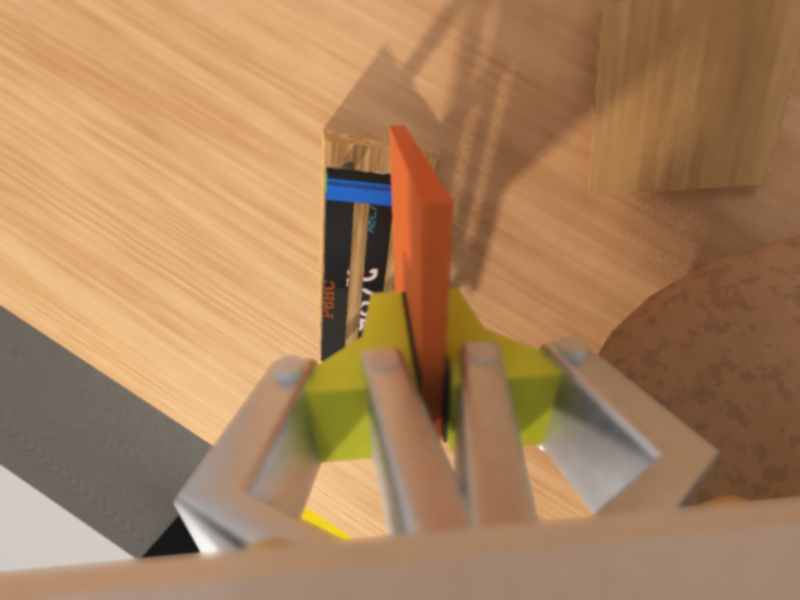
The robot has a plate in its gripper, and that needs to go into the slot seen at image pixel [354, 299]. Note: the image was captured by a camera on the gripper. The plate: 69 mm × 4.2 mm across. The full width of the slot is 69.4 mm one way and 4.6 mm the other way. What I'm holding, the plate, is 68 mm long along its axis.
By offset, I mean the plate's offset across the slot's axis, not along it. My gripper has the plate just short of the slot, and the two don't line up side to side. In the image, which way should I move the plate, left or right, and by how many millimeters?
Left, 16.4 mm
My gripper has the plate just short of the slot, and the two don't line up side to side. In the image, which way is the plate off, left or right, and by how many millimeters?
Right, 16.4 mm
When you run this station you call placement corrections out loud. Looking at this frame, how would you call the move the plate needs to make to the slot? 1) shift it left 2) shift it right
1
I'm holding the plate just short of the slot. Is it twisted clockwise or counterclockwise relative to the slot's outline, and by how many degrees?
Counterclockwise, 9 degrees.
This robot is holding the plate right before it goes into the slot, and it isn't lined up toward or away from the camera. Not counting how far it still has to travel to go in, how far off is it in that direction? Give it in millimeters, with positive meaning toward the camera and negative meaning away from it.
+22.0 mm
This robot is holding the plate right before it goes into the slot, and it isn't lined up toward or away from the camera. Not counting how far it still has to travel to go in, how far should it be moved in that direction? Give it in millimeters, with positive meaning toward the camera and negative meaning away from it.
-22.0 mm
